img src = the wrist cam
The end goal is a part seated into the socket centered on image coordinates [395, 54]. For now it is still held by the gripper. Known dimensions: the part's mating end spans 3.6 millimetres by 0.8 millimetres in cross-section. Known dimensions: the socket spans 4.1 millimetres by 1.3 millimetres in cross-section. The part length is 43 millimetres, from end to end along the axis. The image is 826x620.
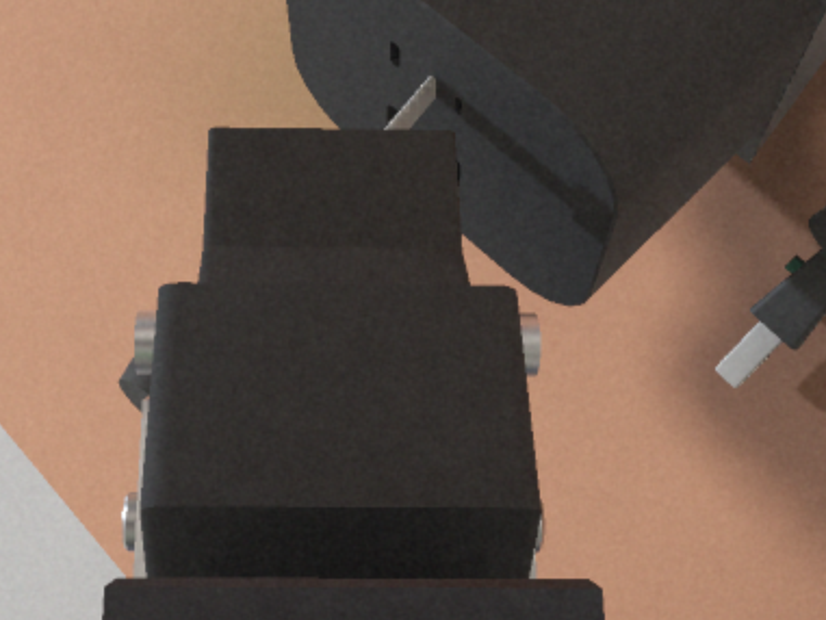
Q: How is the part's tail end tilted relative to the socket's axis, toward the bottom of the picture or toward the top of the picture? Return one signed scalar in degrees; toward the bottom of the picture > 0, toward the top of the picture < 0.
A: 7

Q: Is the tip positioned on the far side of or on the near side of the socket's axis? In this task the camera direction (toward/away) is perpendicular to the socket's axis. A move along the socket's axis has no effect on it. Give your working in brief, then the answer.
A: Tip at (432, 86), socket at (395, 54)
Gap along the axis ≈ 0.2 mm
Pushed straight in, it lands at (434, 85)
Its miss has a component of 10.0 px to the near side
Scale that way ≈ 4.11 px/mm
Offset = 10.0 / 4.11 = 2.4 mm
Answer: Near side

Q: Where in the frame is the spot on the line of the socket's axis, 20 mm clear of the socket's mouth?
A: (252, 177)

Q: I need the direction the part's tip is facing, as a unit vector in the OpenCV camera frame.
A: [0.60, -0.72, 0.33]
